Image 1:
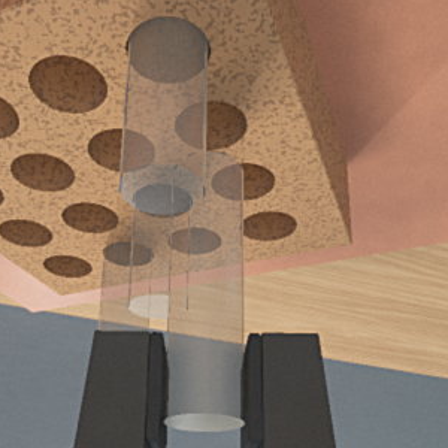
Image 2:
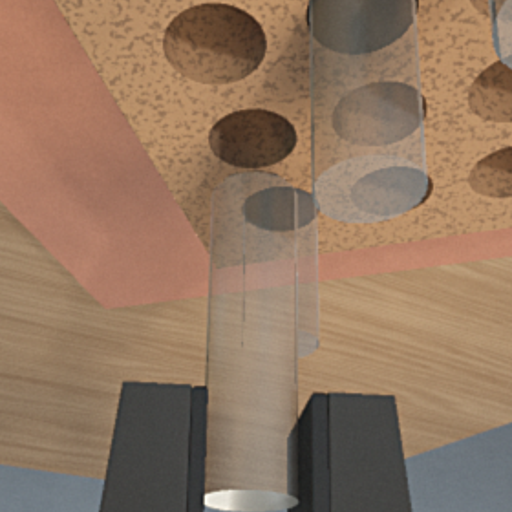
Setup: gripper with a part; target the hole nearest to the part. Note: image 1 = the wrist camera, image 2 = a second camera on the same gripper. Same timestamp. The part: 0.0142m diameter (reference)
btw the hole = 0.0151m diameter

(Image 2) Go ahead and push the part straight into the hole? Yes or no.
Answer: Yes. It's lined up and straight, so slide it straight in.
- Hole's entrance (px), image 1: [210, 126]
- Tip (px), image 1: [208, 170]
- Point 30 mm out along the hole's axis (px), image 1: [208, 256]
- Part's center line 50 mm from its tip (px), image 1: [204, 411]
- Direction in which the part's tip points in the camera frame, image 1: [0.03, -0.95, 0.31]
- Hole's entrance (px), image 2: [252, 140]
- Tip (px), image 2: [254, 194]
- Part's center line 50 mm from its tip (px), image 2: [249, 486]
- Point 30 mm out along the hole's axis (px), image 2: [250, 298]
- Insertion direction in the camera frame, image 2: [0.03, -0.95, 0.31]
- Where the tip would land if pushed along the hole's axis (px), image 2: [255, 140]
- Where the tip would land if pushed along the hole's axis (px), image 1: [208, 126]
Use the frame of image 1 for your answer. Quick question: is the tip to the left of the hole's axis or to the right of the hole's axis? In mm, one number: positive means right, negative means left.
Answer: -0.4
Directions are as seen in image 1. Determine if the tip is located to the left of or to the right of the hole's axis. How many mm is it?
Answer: Left, 0.4 mm
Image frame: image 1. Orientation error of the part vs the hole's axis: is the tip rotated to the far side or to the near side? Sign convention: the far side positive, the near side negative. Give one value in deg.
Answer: 0
